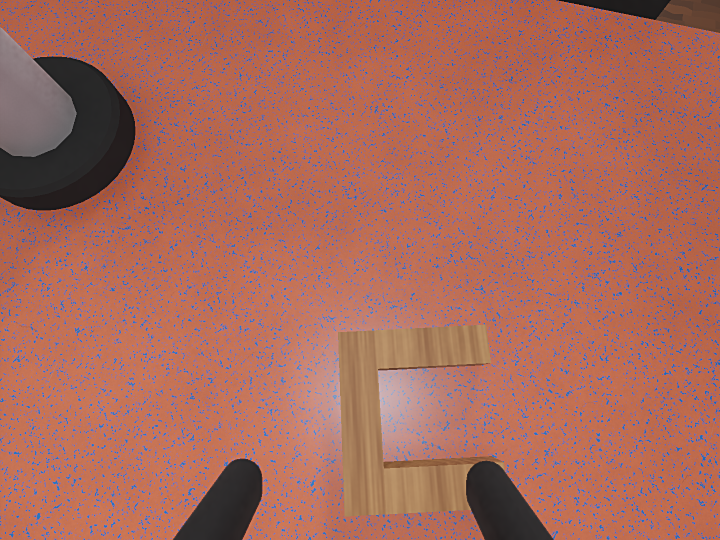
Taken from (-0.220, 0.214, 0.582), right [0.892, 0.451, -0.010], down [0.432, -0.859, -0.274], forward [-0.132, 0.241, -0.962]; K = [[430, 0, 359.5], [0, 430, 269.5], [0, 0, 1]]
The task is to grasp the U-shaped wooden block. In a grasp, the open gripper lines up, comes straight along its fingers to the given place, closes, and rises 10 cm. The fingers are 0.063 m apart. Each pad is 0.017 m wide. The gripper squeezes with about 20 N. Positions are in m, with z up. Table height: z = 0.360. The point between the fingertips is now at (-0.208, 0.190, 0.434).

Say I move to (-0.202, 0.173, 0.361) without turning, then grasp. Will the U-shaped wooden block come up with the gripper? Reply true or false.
false
